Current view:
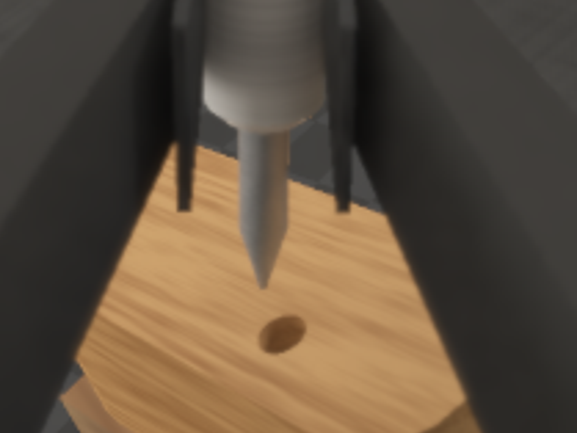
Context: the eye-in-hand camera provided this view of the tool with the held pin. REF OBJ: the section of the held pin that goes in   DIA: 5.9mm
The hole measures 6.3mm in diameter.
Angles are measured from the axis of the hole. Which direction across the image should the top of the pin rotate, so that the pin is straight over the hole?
Left
